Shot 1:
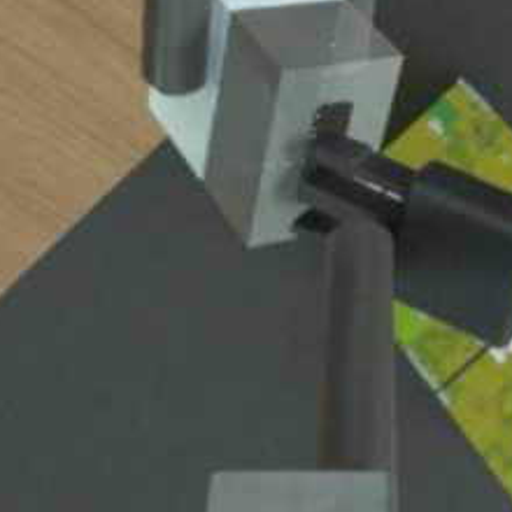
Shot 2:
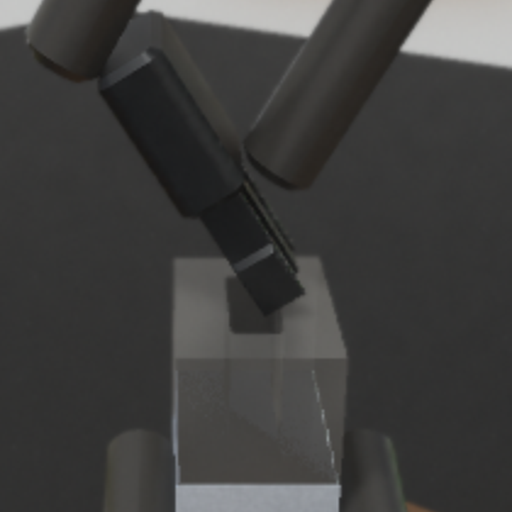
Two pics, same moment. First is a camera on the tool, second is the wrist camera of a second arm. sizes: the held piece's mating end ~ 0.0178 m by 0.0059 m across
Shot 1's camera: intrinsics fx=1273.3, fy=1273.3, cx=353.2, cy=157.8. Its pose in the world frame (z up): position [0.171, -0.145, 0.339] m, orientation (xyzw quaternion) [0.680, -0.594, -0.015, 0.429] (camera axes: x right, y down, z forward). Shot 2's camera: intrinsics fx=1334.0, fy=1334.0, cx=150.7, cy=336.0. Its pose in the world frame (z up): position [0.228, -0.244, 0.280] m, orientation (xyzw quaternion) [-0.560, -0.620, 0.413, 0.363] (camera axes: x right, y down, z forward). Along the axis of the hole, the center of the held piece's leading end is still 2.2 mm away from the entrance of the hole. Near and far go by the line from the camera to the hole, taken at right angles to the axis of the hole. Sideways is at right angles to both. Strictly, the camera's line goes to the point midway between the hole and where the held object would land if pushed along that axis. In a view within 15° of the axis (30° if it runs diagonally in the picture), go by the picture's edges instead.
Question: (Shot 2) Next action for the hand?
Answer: Tilt the held piece's rear end 32° to the right and 5° away from the viewer, pivoting on its tip. Shift the held piece 3.3 mm to the left and 3.2 mm toward the viewer. Then guide it straight in.

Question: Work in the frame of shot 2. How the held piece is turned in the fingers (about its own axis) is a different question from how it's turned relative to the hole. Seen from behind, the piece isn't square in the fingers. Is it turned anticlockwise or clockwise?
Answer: clockwise

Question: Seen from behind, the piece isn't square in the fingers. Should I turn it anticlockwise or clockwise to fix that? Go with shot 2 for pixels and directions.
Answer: anticlockwise
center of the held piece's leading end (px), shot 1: (307, 181)
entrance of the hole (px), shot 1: (324, 153)
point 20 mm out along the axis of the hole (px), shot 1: (392, 236)
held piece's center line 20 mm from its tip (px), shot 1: (426, 236)
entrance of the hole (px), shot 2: (253, 303)
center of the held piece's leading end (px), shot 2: (279, 279)
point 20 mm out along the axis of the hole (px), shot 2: (257, 153)
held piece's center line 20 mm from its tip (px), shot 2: (199, 154)
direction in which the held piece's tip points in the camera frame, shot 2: [0.54, 0.76, 0.38]
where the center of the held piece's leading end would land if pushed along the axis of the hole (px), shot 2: (279, 294)
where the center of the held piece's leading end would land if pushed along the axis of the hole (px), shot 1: (300, 172)

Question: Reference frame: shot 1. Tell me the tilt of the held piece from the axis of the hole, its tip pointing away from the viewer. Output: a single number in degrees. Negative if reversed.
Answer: -21

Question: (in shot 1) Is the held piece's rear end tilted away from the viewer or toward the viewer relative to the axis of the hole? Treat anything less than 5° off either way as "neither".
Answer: away
